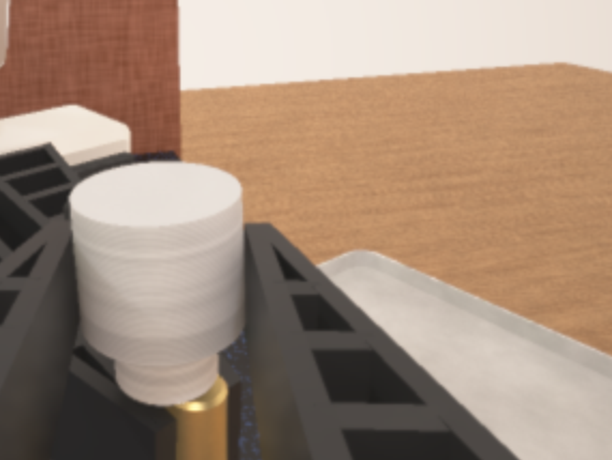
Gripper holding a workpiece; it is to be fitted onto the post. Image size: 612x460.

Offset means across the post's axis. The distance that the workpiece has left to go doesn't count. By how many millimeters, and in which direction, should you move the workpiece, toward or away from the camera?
1.9 mm toward the camera
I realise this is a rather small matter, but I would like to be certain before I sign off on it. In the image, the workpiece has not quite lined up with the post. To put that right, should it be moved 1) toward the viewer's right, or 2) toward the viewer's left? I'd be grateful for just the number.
1
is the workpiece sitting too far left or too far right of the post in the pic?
too far left
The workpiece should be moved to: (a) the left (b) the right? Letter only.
b
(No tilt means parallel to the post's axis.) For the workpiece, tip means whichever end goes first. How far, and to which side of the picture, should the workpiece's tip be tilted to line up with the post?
3° to the left
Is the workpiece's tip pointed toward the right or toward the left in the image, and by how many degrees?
Toward the right, 3°
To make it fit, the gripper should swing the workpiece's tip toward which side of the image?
Left
